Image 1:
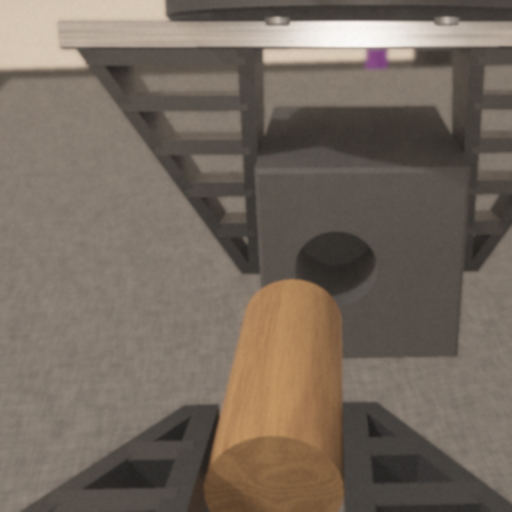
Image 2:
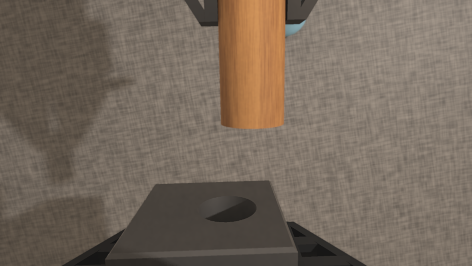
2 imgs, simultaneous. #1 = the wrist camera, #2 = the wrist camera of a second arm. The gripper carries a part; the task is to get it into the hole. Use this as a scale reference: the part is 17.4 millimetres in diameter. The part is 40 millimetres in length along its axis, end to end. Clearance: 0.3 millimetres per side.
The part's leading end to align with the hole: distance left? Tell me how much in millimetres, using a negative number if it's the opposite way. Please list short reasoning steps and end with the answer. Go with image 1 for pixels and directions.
Leading end at (293, 322), hole at (336, 269)
Gap along the axis ≈ 26.3 mm
Pushed straight in, it lands at (299, 257)
Its miss has a component of 37.3 px left
Scale that way ≈ 4.66 px/mm
Offset = 37.3 / 4.66 = 8.0 mm
Answer: -8.0

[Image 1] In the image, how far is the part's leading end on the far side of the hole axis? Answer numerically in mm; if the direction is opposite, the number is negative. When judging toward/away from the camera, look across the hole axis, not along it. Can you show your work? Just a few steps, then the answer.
Image 1: leading end at (293, 322), hole at (336, 269)
Image 2: leading end at (252, 123), hole at (227, 207)
Let g be the gap along the axis, d the offset away from image 1's camera, and s the offset to the right in image 1
s ≈ -8.0 mm
In image 1 it looks 9.4 mm out along the axis: 0.46 g + 0.89 d + 0.05 s = 9.4
In image 2 it looks 22.5 mm out along the axis: 0.9 g + 0.43 d + 0.03 s = 22.5
Solving: g = 26.6 mm, d = -2.7 mm
Answer: -2.7
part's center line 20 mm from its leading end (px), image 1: (285, 392)
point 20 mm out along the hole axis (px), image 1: (337, 317)
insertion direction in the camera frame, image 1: [-0.03, -0.37, 0.93]
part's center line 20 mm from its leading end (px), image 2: (251, 48)
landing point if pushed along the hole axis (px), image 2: (253, 211)
